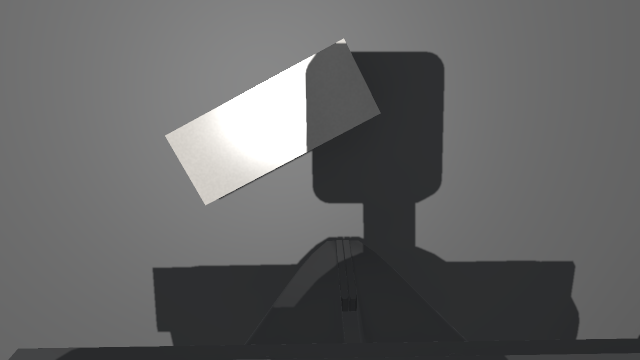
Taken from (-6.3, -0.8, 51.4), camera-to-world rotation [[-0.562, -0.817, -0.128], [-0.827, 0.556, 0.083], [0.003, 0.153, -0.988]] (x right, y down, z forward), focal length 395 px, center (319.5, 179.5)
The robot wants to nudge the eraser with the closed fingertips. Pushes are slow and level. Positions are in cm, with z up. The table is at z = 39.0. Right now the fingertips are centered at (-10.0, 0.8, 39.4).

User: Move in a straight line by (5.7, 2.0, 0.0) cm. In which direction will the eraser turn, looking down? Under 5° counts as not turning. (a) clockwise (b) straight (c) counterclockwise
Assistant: a

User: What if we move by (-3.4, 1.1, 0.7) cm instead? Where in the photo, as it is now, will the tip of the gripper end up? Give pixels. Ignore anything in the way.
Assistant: (376, 358)

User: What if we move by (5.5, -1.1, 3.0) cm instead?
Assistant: (254, 63)

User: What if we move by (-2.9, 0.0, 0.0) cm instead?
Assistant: (392, 317)

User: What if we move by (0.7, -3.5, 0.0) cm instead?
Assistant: (425, 165)
